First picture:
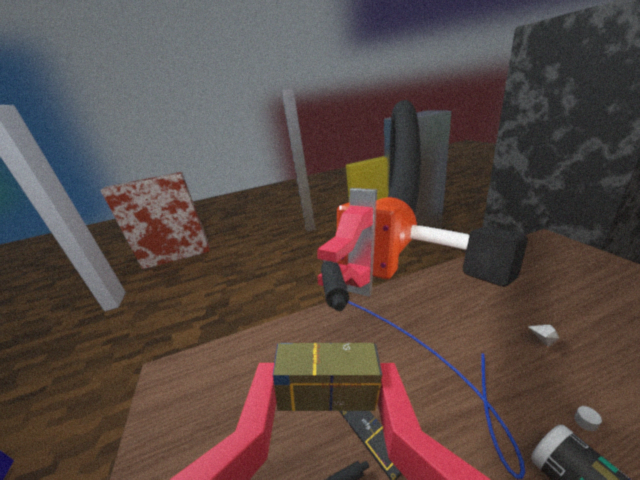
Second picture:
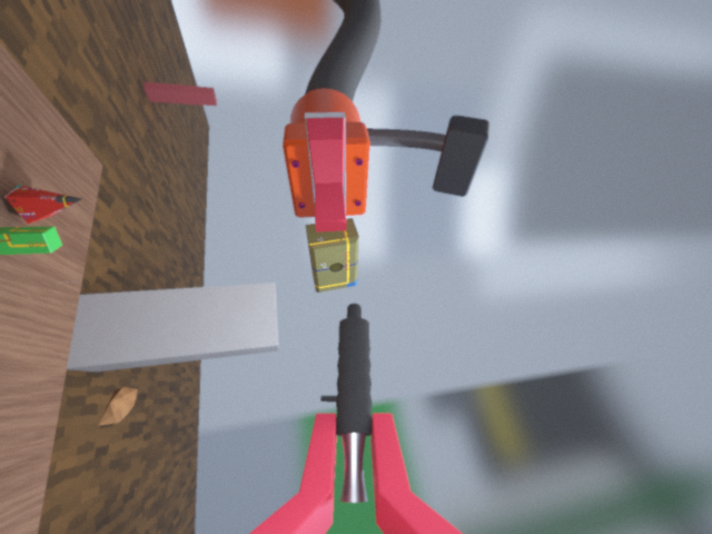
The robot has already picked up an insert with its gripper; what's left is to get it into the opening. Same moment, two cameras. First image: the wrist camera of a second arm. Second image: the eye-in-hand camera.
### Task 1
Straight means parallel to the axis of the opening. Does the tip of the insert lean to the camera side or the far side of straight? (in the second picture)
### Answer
It leans to the camera side, by 2°.
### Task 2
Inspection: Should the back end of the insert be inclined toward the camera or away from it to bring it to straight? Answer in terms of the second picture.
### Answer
The back end should be inclined 2° toward the camera.
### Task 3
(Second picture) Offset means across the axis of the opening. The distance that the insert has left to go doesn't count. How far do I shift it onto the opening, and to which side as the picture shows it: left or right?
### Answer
4 mm to the left
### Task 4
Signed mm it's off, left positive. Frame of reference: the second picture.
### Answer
-4 mm
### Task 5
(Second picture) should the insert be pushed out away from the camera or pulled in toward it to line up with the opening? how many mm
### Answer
pushed out away from the camera, 6 mm
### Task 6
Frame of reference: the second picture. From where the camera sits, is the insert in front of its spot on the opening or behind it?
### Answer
in front
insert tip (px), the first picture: (339, 307)
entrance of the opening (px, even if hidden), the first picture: (330, 358)
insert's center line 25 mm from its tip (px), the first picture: (334, 285)
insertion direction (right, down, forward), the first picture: [0.00, 0.51, -0.86]
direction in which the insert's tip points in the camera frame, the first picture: [0.06, 0.30, -0.95]
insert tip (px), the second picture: (354, 306)
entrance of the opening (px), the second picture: (336, 267)
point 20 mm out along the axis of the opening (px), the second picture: (343, 298)
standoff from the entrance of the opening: 29 mm
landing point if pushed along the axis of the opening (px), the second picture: (341, 259)
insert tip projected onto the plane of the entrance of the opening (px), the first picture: (343, 354)
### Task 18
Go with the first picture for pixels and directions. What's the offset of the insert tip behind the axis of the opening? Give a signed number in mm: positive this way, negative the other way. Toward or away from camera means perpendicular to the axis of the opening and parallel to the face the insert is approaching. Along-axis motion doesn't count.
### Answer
-3
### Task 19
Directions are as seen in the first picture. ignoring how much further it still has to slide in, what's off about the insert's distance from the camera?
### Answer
it's too close
